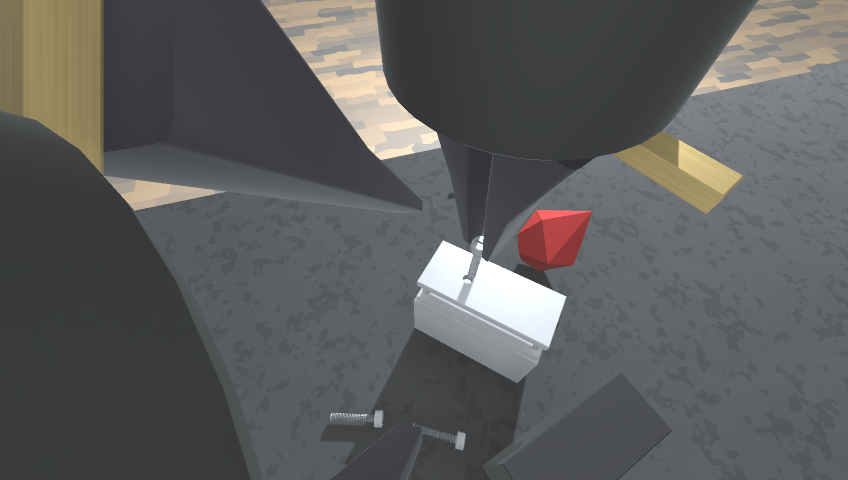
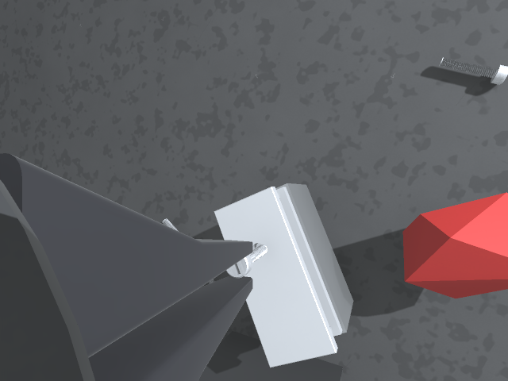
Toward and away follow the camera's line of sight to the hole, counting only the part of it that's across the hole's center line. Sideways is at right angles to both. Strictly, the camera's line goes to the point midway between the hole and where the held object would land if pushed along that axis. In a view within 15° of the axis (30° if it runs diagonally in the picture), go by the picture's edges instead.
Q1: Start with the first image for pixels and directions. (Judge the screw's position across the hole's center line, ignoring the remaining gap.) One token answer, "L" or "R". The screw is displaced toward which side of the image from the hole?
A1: R

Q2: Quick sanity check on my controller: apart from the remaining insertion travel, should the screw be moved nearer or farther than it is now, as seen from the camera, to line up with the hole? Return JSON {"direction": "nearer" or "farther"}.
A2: {"direction": "nearer"}

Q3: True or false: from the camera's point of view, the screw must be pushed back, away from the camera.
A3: False

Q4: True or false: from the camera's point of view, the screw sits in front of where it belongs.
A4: False

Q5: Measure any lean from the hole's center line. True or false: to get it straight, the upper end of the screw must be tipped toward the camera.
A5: True

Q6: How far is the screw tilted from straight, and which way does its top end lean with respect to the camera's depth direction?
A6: 2 degrees, top end away from the camera
